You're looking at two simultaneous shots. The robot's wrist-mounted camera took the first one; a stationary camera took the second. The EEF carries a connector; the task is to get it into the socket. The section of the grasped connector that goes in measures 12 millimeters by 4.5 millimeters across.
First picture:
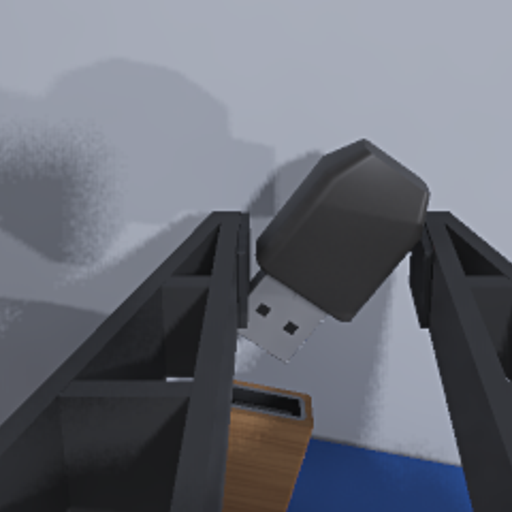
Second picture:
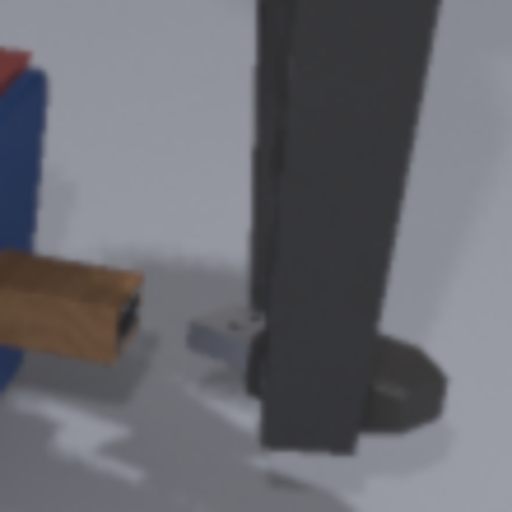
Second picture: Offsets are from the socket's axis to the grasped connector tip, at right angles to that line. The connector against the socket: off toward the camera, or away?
away
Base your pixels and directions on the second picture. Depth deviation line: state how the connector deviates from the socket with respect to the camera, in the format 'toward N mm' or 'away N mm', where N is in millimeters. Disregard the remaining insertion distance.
away 4.0 mm
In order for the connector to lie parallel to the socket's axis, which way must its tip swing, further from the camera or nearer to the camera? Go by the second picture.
nearer
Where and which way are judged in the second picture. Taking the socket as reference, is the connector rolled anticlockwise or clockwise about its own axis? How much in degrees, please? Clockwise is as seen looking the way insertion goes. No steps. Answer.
clockwise, 2°
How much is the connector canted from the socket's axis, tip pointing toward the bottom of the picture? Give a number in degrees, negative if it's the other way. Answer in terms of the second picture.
-9
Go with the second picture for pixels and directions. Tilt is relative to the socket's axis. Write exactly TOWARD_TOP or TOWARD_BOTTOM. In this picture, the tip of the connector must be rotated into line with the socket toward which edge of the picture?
TOWARD_BOTTOM
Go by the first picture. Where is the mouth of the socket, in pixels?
x=264, y=401
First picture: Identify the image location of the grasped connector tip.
x=255, y=338
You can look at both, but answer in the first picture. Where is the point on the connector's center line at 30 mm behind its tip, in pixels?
x=372, y=195
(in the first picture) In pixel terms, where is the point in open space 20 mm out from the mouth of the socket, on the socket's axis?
x=295, y=296
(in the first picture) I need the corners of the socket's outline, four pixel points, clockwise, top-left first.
x=227, y=385, x=299, y=399, x=301, y=417, x=227, y=403
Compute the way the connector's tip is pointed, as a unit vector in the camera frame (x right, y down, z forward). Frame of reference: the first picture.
[-0.60, 0.77, 0.24]
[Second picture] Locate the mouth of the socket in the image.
x=128, y=318
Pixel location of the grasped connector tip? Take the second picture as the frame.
x=209, y=325
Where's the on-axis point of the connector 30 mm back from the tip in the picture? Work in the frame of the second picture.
x=387, y=391
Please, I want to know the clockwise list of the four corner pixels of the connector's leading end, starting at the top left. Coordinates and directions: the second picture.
x=188, y=319, x=235, y=302, x=230, y=331, x=184, y=348
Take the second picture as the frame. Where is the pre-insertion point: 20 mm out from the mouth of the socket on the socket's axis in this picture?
x=264, y=343
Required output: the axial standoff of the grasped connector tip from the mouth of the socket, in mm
11.1 mm
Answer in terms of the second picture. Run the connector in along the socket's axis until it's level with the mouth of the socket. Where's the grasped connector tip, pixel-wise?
x=134, y=311
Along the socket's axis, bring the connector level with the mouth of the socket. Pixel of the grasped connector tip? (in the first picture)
x=239, y=395
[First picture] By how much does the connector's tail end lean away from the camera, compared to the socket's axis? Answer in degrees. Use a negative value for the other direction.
5
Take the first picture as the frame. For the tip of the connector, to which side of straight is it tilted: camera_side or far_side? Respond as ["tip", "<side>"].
["tip", "camera_side"]
